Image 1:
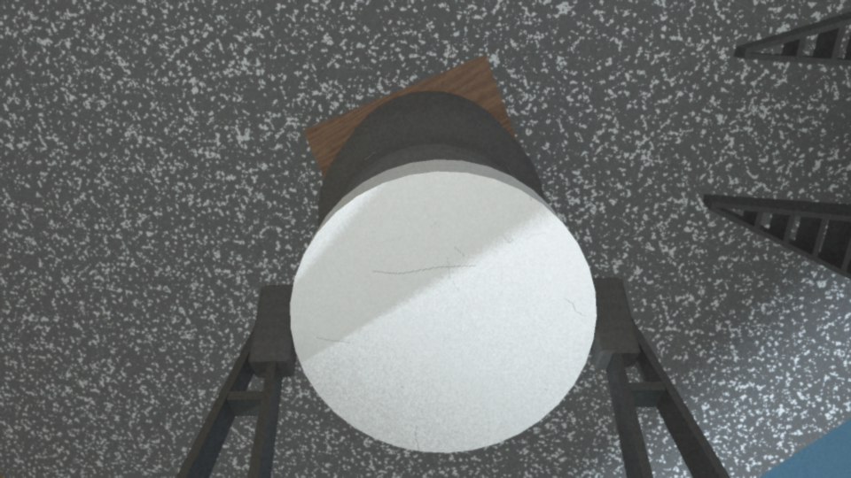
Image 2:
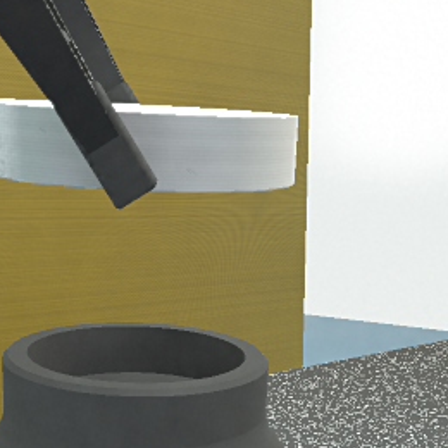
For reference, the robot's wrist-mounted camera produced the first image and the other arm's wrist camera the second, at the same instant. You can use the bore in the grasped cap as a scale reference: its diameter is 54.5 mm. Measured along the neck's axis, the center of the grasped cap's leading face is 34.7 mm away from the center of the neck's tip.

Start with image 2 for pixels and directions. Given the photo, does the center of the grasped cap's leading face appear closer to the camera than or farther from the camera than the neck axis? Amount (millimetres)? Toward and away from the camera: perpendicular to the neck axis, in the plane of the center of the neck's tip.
closer, 1 mm

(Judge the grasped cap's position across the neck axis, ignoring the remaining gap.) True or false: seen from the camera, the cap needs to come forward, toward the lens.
False

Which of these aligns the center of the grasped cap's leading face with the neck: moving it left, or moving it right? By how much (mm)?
0 mm

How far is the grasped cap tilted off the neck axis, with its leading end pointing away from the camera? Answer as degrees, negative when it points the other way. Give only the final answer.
0
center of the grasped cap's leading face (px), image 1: (441, 297)
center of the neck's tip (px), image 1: (433, 248)
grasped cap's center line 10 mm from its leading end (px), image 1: (442, 317)
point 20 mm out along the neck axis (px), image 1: (434, 274)
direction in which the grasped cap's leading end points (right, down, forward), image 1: [0.00, -0.30, 0.95]
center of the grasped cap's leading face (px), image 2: (139, 175)
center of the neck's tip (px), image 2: (137, 351)
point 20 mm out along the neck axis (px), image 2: (138, 252)
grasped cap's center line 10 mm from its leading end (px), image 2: (140, 119)
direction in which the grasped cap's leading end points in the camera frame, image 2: [-0.05, 0.93, 0.37]
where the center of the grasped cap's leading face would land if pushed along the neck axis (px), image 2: (138, 353)
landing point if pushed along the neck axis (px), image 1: (437, 247)
